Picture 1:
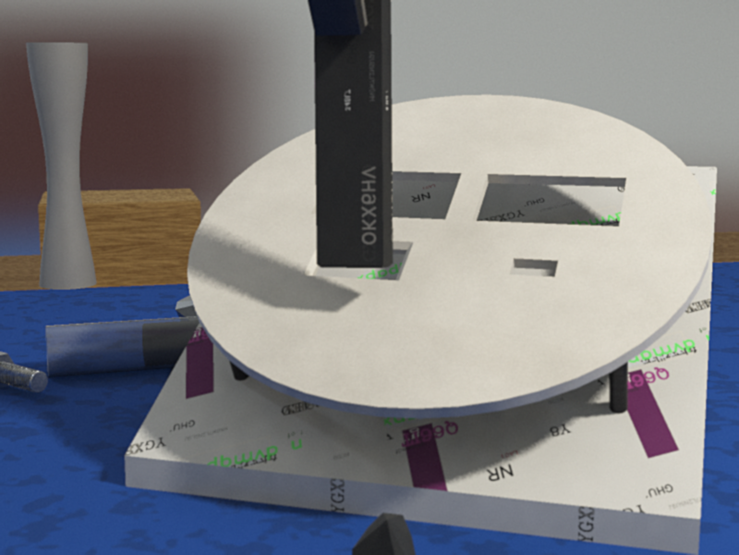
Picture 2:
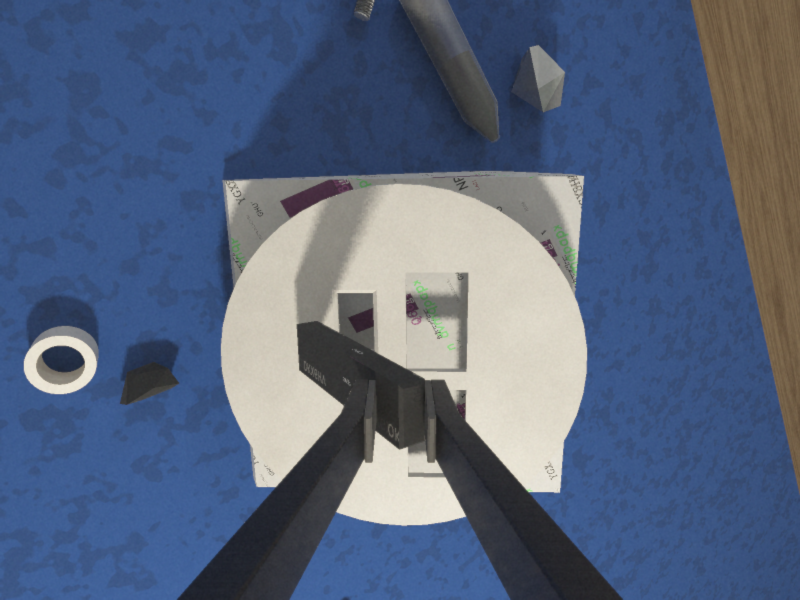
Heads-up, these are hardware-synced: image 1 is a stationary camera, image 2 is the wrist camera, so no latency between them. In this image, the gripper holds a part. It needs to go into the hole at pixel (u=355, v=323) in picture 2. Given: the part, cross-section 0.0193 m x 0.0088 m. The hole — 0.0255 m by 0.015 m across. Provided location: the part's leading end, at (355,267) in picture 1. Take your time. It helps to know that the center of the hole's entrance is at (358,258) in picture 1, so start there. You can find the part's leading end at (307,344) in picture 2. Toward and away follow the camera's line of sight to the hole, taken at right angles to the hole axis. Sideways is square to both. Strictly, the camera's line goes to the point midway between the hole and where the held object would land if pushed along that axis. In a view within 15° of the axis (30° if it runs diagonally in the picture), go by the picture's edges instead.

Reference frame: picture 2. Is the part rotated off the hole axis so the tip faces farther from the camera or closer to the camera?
Farther
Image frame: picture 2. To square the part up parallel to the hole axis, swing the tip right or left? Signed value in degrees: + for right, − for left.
28
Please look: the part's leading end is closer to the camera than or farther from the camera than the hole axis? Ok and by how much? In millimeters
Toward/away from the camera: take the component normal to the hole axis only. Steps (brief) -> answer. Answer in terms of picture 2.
Picture 2: tip at (307,344), hole at (355,323)
Picture 1: tip at (355,267), hole at (358,258)
Let g be the gap along the axis, d the offset away from picture 2's camera, and s the offset to the right in picture 2
s ≈ -13.3 mm
In picture 2 it looks 15.5 mm out along the axis: 0.34 g + 0.94 d + 0.08 s = 15.5
In picture 1 it looks -2.2 mm out along the axis: 0.81 g - 0.46 d + 0.38 s = -2.2
Solving: g = 11.2 mm, d = 13.6 mm
Final answer: 13.6 mm farther
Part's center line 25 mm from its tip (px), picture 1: (354,176)
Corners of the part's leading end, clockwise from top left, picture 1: (321,267), (329,266), (388,266), (381,268)
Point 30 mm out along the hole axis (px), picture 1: (343,173)
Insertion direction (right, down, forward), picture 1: [0.14, 0.79, 0.60]
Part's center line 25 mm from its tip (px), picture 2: (333,362)
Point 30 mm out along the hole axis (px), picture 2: (344,349)
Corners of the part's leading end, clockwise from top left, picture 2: (298,325), (314,322), (316,363), (300,366)
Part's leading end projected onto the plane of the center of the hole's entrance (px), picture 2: (313,335)
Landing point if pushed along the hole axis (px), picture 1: (360,298)
